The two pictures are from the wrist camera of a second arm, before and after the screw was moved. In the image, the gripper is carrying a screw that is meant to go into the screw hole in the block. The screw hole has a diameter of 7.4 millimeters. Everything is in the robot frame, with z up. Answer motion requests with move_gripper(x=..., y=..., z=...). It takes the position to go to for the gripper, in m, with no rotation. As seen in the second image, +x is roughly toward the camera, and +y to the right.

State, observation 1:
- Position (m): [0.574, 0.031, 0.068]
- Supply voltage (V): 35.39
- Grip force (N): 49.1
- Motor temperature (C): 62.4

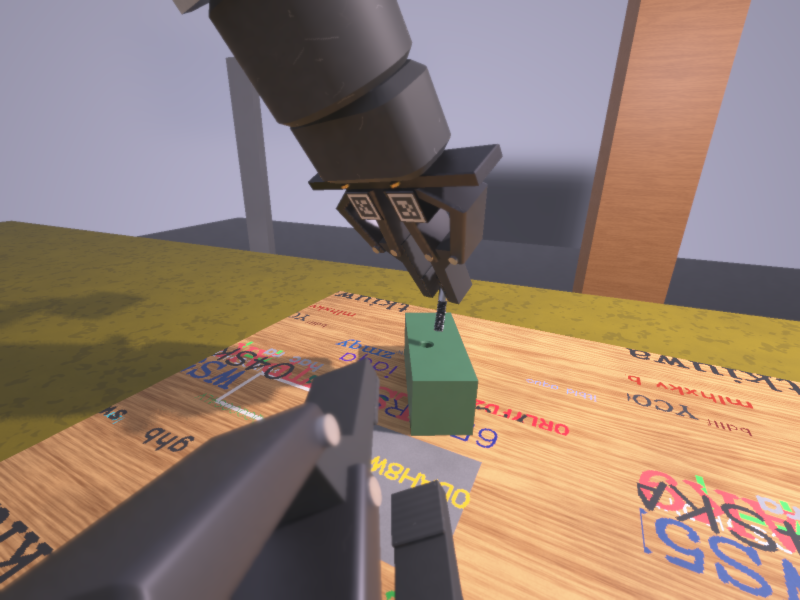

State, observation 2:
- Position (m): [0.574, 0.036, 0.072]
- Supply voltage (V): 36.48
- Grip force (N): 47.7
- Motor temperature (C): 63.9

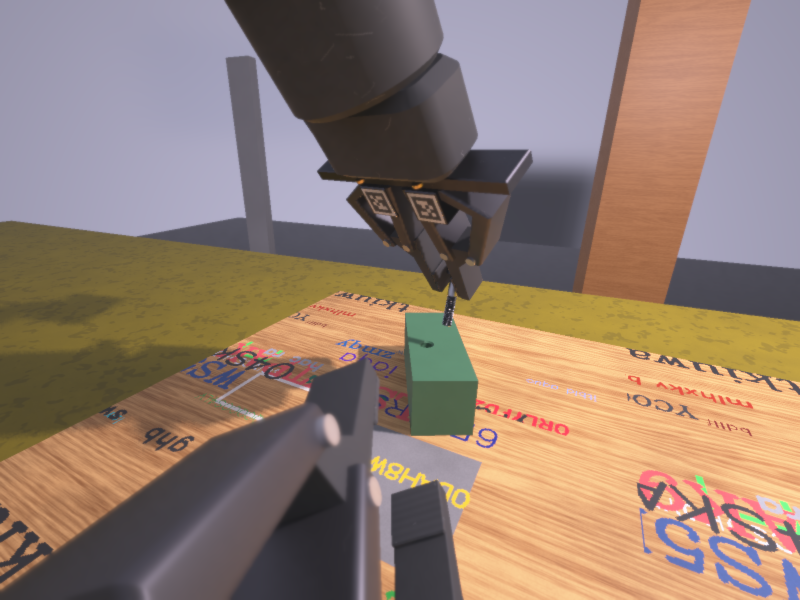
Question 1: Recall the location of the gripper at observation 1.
[0.574, 0.031, 0.068]

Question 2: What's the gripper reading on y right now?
0.036 m
